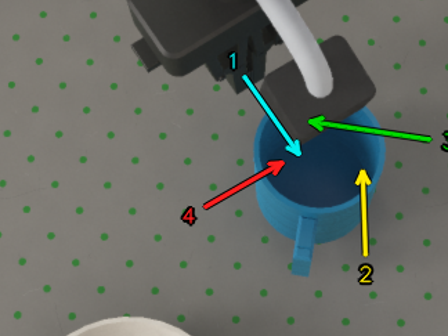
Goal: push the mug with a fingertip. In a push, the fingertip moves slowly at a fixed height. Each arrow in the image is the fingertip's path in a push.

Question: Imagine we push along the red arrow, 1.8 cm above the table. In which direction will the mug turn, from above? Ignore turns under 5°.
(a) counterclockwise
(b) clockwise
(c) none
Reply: b
